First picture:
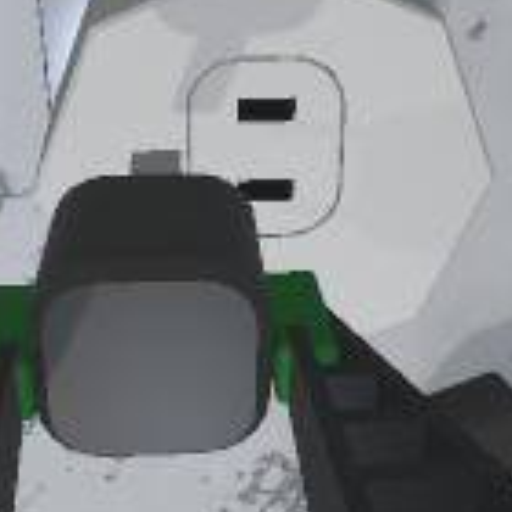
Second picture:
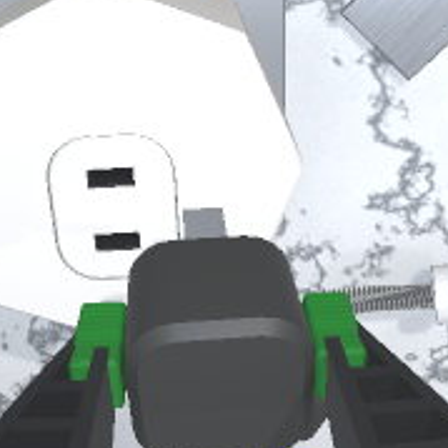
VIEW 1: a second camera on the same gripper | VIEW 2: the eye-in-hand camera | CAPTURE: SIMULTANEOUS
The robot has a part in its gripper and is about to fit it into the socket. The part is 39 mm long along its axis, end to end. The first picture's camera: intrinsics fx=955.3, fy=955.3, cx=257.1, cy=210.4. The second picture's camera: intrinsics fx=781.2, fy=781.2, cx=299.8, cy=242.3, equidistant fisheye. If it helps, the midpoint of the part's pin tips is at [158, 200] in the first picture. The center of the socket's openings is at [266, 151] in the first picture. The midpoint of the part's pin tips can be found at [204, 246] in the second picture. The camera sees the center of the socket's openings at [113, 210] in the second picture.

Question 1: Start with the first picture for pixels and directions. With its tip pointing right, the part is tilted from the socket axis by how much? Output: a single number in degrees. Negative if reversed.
1
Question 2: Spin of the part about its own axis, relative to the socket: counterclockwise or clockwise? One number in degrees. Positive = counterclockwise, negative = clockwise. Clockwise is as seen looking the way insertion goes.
-1
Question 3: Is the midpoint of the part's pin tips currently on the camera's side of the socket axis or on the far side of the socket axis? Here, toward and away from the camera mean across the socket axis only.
Camera's side
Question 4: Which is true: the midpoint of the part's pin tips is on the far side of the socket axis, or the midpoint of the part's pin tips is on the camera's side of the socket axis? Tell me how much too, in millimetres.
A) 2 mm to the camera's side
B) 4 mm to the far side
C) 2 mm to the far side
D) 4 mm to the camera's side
A
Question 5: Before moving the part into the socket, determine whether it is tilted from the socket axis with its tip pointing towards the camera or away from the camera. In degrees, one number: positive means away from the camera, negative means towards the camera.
1
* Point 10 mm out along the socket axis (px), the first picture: [274, 179]
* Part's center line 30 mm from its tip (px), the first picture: [153, 322]
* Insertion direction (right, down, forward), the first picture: [-0.10, -0.44, 0.89]
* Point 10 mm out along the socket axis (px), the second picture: [109, 236]
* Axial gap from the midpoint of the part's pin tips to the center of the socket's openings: 15 mm
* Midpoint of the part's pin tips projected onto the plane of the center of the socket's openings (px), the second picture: [201, 206]
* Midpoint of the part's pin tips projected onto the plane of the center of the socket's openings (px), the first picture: [157, 154]
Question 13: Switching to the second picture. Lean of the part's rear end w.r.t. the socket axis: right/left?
Right
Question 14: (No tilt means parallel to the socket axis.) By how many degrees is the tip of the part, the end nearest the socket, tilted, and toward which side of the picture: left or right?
2° to the left
